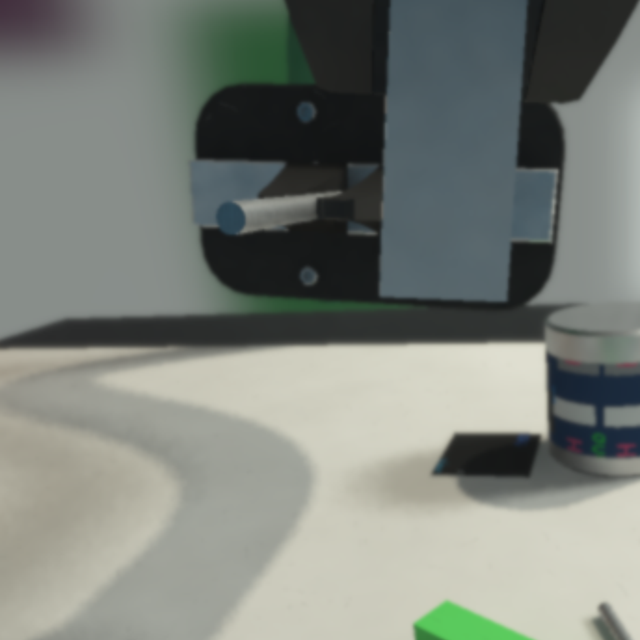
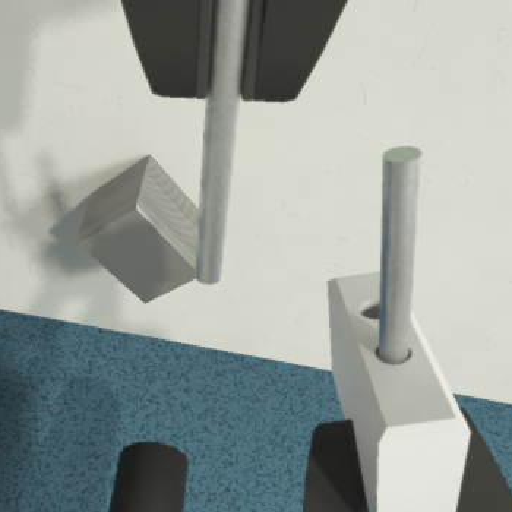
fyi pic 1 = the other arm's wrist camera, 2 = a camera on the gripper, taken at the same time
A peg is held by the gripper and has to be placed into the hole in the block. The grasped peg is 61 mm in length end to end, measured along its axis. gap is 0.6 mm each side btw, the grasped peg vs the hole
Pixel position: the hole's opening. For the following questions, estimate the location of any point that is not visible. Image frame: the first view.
(431, 193)
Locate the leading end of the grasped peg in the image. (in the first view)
(230, 218)
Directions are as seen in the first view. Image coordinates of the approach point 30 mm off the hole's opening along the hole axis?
(419, 211)
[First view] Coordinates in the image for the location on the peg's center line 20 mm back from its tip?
(277, 211)
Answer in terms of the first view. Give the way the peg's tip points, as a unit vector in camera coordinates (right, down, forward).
[-0.21, 0.31, -0.93]
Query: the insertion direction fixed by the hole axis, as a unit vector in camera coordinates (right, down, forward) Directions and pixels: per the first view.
[0.03, 0.20, -0.98]
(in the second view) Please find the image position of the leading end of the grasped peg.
(208, 275)
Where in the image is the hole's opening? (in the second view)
(375, 309)
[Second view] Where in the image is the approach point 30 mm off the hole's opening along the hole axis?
(378, 161)
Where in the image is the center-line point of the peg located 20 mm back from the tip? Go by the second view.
(215, 184)
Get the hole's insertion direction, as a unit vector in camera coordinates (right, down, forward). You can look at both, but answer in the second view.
[0.18, 0.74, 0.65]
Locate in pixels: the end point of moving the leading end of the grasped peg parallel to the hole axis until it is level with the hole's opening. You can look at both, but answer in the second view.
(217, 321)
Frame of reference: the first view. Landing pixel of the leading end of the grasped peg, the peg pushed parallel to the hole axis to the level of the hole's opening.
(215, 212)
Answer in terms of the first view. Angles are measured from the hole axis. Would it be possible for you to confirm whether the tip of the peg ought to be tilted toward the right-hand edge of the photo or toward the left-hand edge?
It ought to be tilted toward the right-hand edge.
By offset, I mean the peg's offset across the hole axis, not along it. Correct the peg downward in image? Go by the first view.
No
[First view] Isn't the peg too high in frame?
No
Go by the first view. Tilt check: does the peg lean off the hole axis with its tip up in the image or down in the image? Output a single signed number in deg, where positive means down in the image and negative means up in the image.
7.2
